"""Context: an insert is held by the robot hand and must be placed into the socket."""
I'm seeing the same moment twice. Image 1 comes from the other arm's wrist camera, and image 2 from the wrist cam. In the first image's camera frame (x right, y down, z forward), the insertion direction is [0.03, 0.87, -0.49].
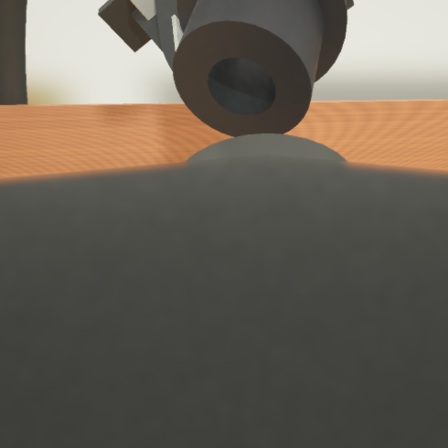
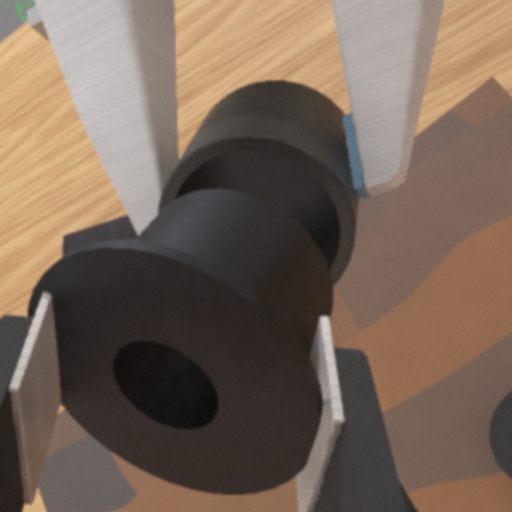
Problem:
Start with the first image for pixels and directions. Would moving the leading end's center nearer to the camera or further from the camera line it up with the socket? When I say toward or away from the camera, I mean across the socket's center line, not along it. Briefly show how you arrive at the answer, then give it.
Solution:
The first image: leading end at (241, 88), socket at (264, 203)
The second image: leading end at (235, 282), socket at (253, 234)
Let g be the gap along the axis, d the offset away from the first image's camera, and s the offset to the right in the first image
s ≈ -5.0 mm
In the first image it looks 29.4 mm out along the axis: 0.8 g - 0.61 d - 0.02 s = 29.4
In the second image it looks 8.9 mm out along the axis: 0.49 g + 0.66 d + 0.56 s = 8.9
Solving: g = 32.0 mm, d = -6.0 mm
Answer: further
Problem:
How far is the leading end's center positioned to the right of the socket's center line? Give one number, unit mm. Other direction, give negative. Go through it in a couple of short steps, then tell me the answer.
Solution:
Leading end at (241, 88), socket at (264, 203)
Gap along the axis ≈ 32.1 mm
Pushed straight in, it lands at (242, 186)
Its miss has a component of 21.9 px to the left
Scale that way ≈ 4.41 px/mm
Offset = 21.9 / 4.41 = 5.0 mm
Answer: -5.0
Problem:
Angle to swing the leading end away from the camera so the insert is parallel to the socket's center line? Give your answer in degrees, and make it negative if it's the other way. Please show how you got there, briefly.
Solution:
Leading end at (241, 88)
20 mm back along its center line: (256, 39)
If it were straight, that would be at (241, 40)
The difference has a component of 1.7 px nearer to the camera
At about 3.36 px/mm, that's 1.7 / 3.36 = 0.5 mm
Its back end leans asin(0.5 / 20) = 1° that way, so its leading end points further from the camera
Answer: -1
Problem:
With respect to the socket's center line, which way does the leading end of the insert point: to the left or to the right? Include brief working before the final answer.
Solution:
Leading end at (241, 88)
20 mm back along its center line: (256, 39)
If it were straight, that would be at (241, 40)
The difference has a component of 15.1 px to the right
At about 3.59 px/mm, that's 15.1 / 3.59 = 4.2 mm
Its back end leans asin(4.2 / 20) = 12° that way, so its leading end points to the left
Answer: left
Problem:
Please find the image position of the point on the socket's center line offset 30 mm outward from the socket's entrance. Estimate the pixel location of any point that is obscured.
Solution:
(261, 113)
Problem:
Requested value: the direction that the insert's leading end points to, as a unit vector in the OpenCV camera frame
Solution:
[-0.18, 0.87, -0.47]
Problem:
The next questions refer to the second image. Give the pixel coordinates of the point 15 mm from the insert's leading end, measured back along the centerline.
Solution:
(201, 333)
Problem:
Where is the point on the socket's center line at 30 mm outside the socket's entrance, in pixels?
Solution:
(227, 310)
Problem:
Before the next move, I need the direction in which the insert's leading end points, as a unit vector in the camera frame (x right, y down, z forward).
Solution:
[0.41, -0.65, 0.64]
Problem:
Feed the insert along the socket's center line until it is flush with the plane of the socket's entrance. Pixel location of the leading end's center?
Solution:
(262, 202)
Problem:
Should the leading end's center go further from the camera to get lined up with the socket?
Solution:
yes
